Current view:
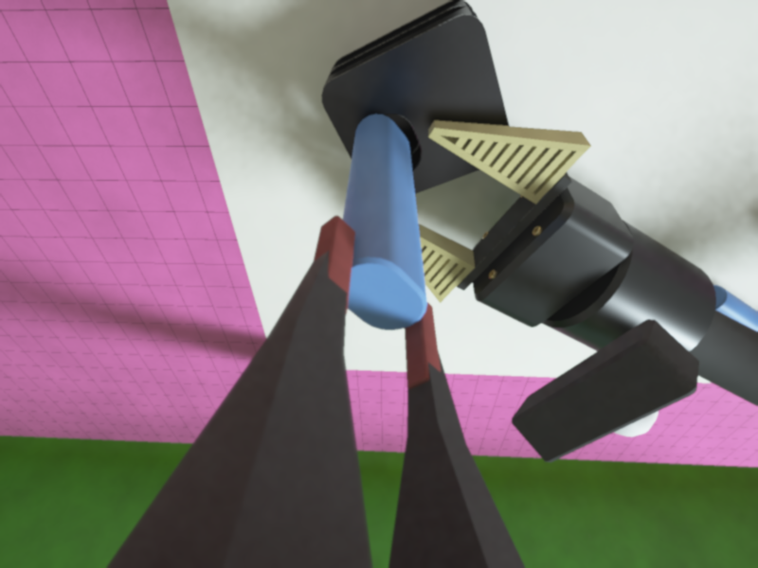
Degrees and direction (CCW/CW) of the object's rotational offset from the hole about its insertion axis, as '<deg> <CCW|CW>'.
15 CCW
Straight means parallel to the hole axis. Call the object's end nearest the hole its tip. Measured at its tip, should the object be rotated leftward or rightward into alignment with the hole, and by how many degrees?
Rightward, 2°
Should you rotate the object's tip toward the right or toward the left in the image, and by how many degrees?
Toward the right, 2°
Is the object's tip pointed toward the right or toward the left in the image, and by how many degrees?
Toward the left, 2°
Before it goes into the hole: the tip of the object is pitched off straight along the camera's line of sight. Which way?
Away from the lens
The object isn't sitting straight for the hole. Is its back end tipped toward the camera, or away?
Toward
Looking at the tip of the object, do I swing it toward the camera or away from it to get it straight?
Toward
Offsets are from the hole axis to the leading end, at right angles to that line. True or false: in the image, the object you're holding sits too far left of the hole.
True
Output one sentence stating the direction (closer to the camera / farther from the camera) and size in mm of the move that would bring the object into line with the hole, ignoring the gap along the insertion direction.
Move it 3.2 mm farther from the camera.
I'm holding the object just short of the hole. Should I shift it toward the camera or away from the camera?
I should shift it away from the camera.
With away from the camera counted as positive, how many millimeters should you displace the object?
3.2 mm
